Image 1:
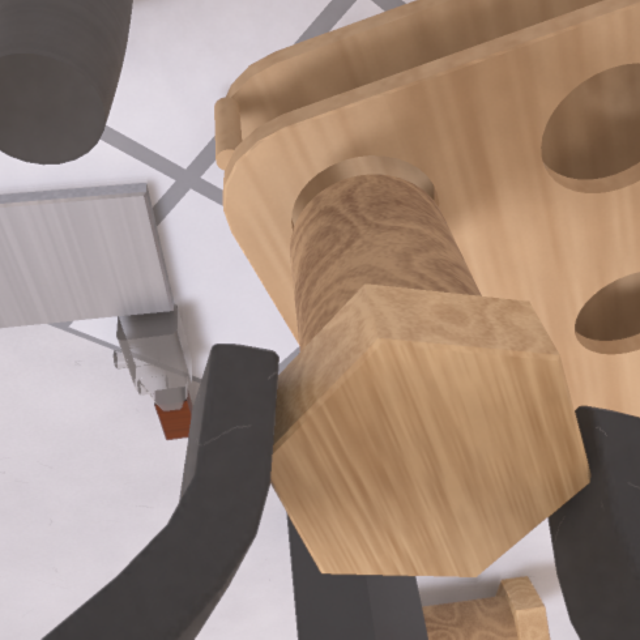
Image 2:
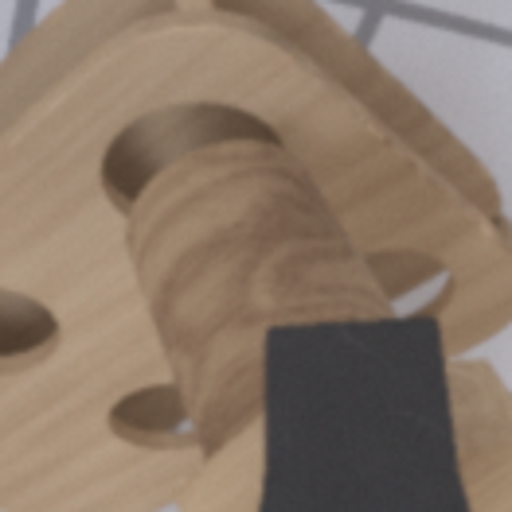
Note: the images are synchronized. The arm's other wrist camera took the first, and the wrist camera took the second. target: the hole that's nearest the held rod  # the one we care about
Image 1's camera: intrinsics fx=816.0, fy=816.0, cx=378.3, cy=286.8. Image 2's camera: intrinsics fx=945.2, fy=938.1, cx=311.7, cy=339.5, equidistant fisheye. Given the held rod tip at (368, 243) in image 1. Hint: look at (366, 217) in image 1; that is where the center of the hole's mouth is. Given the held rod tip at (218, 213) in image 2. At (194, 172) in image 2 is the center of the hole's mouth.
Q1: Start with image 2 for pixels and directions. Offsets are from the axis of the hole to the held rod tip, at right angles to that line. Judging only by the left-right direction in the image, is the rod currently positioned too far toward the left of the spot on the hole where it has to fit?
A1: No
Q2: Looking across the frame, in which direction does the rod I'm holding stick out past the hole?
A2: To the right.
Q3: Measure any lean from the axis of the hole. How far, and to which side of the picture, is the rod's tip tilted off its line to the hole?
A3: 13° to the left
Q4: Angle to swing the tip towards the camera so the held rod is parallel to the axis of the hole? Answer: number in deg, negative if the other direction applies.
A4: 6
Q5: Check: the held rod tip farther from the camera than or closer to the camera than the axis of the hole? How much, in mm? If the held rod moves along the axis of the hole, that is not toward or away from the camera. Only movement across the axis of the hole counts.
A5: 2.7 mm closer
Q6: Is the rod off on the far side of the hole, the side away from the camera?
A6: No
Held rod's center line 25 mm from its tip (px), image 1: (389, 317)
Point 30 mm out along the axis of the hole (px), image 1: (392, 331)
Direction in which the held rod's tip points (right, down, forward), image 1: [-0.14, -0.51, 0.85]
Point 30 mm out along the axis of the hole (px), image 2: (209, 328)
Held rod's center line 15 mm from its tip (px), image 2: (252, 282)
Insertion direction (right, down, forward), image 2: [-0.15, -0.82, 0.56]
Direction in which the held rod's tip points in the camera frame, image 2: [-0.36, -0.70, 0.61]
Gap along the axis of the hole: 11.7 mm
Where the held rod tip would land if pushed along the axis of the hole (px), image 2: (212, 158)
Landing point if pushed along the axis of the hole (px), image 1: (359, 202)
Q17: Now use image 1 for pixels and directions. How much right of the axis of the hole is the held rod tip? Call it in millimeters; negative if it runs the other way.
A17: -0.7
